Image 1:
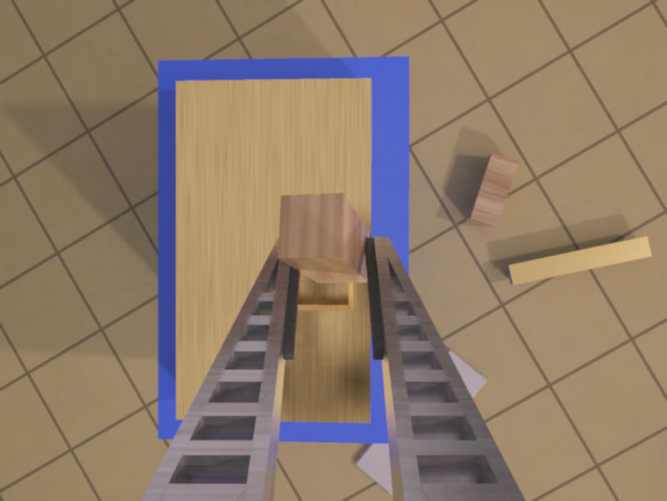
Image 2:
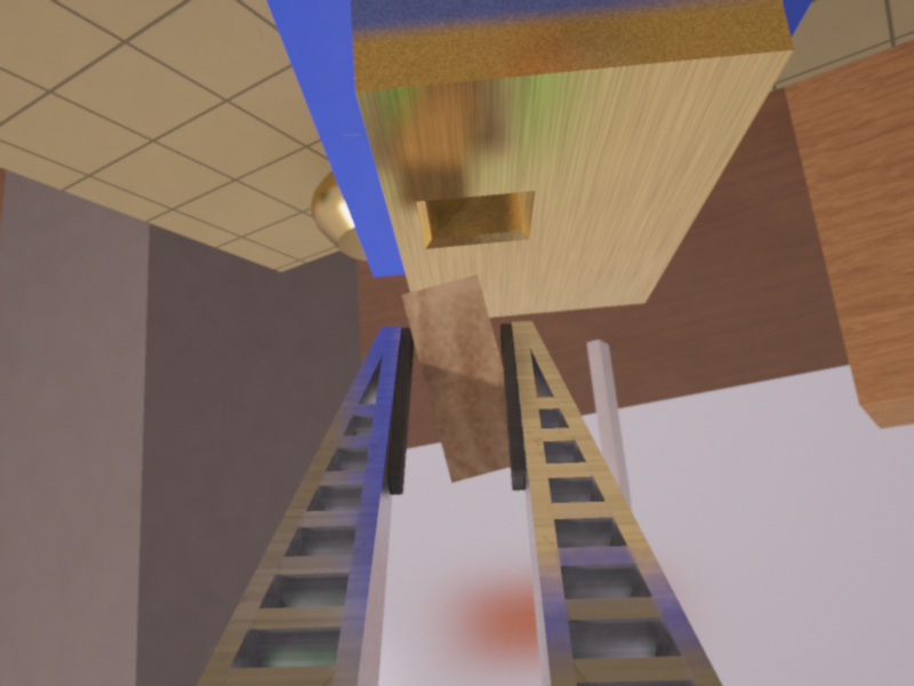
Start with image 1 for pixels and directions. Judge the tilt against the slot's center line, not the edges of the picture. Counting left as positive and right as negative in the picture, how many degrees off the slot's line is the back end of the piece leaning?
9.8°
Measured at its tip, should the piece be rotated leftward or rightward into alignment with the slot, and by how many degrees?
Leftward, 9.8°
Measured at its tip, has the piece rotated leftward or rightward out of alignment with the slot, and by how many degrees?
Rightward, 9.8°
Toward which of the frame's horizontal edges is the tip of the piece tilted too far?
Toward the bottom edge
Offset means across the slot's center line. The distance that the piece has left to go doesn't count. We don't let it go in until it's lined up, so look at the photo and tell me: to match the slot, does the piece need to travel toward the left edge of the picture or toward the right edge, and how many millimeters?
Toward the left edge, 8.0 mm
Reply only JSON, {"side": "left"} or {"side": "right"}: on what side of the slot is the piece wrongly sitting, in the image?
{"side": "right"}
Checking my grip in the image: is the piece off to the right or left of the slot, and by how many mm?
Right, 8.0 mm
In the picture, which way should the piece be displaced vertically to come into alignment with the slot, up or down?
Down
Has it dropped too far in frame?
No
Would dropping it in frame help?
Yes
